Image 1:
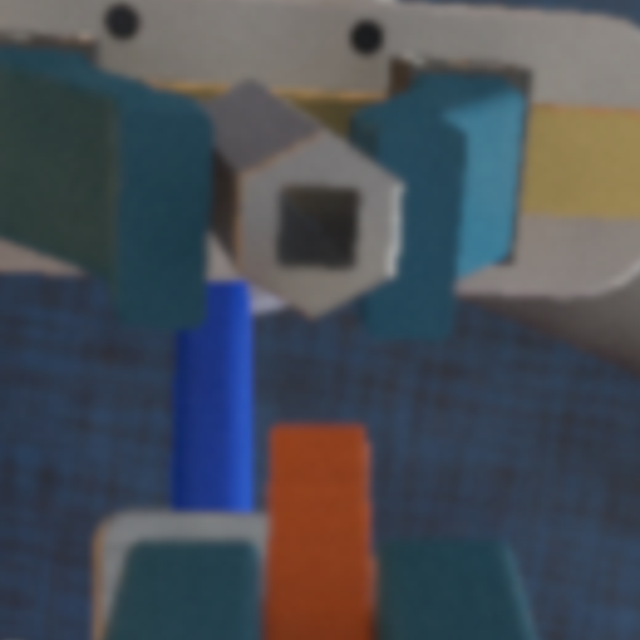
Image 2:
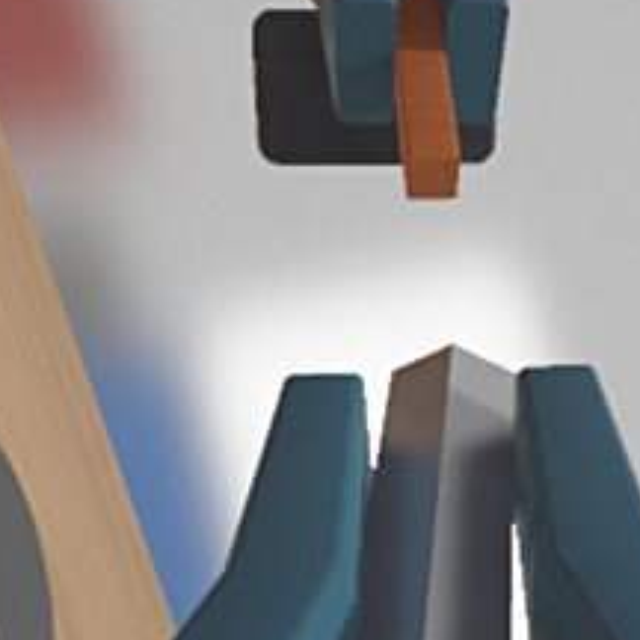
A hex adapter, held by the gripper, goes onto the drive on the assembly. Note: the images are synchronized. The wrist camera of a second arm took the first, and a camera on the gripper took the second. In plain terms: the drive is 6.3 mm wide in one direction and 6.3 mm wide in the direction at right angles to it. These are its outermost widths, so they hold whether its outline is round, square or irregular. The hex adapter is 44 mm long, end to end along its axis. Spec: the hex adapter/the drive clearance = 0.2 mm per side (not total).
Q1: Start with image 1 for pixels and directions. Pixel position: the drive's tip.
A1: (318, 466)
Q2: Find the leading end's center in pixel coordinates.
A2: (318, 227)
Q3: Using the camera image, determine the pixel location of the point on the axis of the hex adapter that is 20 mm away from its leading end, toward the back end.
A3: (281, 189)
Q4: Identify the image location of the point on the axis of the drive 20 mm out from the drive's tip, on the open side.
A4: (318, 329)
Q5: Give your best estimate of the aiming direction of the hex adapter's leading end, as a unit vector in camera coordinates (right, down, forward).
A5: [0.17, 0.38, -0.91]
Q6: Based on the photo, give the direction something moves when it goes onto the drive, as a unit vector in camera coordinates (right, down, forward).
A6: [0.00, 0.60, -0.80]
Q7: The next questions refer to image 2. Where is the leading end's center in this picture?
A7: (454, 398)
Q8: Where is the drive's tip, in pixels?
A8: (432, 179)
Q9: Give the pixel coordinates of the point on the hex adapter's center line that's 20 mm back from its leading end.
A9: (442, 534)
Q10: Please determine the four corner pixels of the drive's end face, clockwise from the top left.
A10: (407, 159), (460, 159), (456, 199), (405, 199)
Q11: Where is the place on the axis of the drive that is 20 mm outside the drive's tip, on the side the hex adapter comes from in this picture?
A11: (448, 304)
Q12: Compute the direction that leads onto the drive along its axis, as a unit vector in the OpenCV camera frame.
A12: [-0.11, -0.81, 0.57]
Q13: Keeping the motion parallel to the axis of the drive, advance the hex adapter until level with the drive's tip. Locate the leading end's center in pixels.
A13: (430, 204)
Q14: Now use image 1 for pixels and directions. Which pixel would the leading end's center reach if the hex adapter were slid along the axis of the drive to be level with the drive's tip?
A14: (318, 414)
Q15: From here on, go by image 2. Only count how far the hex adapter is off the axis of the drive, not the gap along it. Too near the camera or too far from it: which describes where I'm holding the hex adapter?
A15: Too far from it.
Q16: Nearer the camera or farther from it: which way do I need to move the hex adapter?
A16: Nearer the camera.
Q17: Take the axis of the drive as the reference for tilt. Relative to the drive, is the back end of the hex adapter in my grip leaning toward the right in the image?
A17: No
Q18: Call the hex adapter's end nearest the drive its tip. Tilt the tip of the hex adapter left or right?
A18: Left
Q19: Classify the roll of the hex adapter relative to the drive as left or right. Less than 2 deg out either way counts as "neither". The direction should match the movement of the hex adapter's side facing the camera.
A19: Left
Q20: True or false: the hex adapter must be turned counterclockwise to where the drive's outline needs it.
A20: False
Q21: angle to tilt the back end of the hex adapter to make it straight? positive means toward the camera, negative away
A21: -16°
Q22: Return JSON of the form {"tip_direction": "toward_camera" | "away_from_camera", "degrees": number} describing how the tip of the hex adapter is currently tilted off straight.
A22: {"tip_direction": "away_from_camera", "degrees": 16}
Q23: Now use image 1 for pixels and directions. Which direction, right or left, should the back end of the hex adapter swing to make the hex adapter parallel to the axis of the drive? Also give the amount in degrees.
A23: 10 deg right
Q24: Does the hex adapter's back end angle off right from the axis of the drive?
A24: No
